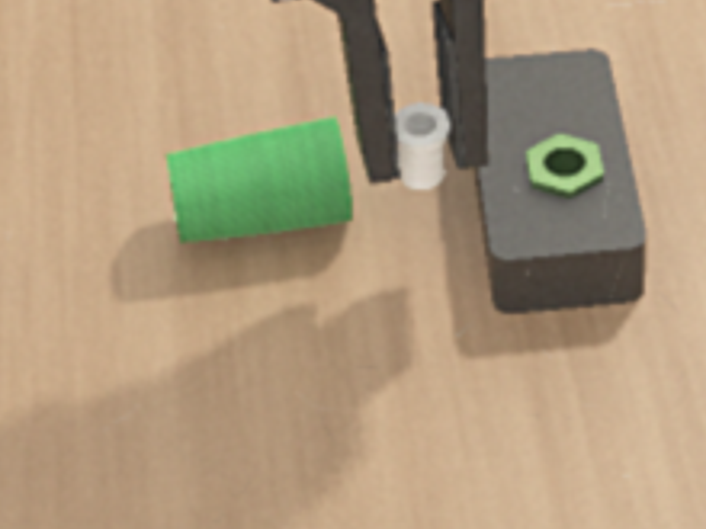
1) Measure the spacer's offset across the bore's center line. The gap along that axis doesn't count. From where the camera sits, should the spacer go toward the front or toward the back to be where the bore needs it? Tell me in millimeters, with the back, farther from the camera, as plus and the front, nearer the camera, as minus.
+8.9 mm
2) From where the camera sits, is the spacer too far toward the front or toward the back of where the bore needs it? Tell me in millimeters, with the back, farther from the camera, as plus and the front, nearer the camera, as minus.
-8.9 mm
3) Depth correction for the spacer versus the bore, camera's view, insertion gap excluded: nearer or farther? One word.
farther
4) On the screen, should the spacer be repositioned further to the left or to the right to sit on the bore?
It should be repositioned further to the right.
